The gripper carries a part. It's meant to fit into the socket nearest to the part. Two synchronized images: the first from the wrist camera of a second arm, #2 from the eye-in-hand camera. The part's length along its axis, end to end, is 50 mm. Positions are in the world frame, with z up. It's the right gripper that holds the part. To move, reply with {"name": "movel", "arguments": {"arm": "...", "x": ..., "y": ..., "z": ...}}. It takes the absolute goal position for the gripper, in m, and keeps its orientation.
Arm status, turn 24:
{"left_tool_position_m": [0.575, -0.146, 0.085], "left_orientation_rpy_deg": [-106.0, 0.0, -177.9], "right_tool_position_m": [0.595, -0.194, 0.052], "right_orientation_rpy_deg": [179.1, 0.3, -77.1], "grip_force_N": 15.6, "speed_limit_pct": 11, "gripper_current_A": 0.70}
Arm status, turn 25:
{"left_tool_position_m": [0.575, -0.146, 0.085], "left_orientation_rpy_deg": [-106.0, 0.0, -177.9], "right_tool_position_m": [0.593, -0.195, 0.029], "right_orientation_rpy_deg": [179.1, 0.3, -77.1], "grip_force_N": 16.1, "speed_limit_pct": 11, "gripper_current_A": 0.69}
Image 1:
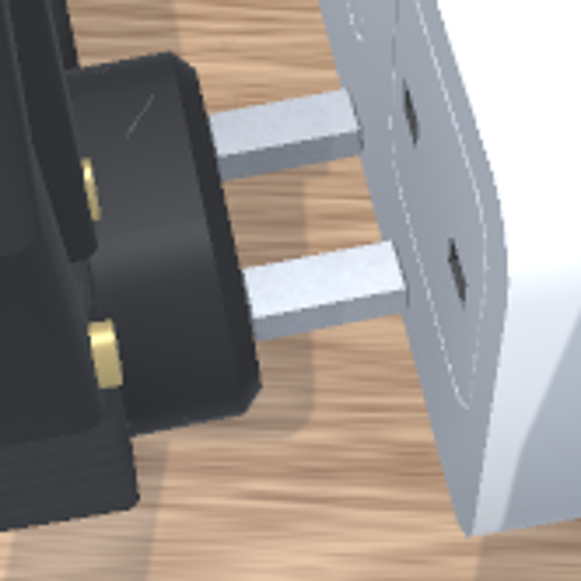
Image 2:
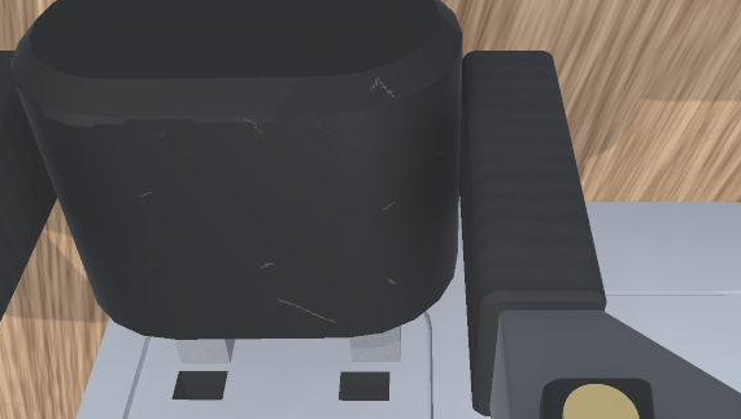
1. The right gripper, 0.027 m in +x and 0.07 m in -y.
{"name": "movel", "arguments": {"arm": "right", "x": 0.620, "y": -0.265, "z": 0.029}}
